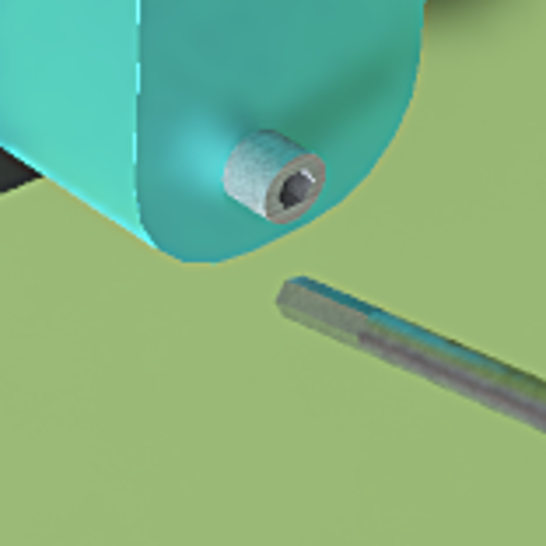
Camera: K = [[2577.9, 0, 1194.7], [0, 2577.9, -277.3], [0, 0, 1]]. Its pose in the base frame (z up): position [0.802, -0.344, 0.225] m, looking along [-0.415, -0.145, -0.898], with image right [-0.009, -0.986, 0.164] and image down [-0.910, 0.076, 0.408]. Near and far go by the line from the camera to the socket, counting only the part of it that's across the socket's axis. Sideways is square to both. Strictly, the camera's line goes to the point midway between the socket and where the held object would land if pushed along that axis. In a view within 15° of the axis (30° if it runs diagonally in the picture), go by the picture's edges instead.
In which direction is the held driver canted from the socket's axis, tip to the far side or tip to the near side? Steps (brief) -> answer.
Tip at (291, 294)
20 mm back along its center line: (466, 371)
If it were straight, that would be at (472, 412)
The difference has a component of 23.8 px to the near side
At about 7.29 px/mm, that's 23.8 / 7.29 = 3.3 mm
Its rear end leans asin(3.3 / 20) = 9° that way, so its tip points to the far side
=> far side
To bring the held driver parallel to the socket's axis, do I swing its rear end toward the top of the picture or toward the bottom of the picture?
down
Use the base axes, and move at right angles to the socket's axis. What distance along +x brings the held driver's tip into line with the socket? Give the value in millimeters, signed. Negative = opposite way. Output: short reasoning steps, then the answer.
Move toward the bottom of the picture ≈ -7.0 mm, along [-0.58, 0.61, 0.54]
Move to the far side ≈ 7.7 mm, along [-0.80, -0.31, -0.51]
x: -7.0 × -0.58 + 7.7 × -0.8 = -2.1 mm
=> -2.1
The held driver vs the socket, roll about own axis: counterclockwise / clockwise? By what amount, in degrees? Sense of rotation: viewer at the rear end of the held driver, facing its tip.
Hard to tell from this view: somewhere between 33° clockwise and 1° clockwise. A closer look or another angle would help.
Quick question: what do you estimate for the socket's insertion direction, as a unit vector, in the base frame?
[0.14, 0.73, -0.67]
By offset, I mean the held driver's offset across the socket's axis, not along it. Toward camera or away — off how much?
7.7 mm toward the camera.
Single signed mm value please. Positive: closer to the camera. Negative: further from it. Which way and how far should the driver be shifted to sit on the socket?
-7.7
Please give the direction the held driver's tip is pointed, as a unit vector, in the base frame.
[-0.06, 0.73, -0.68]
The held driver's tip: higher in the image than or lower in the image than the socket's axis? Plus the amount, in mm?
7.0 mm lower
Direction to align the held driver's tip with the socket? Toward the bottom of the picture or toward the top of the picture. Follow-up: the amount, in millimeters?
7.0 mm up
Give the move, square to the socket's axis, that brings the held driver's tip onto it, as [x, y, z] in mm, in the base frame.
[-2.1, -6.6, -7.7]
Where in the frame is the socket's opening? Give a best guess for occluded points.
(295, 189)
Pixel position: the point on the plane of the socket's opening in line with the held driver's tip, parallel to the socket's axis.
(191, 230)
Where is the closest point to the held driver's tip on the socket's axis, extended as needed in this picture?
(393, 250)
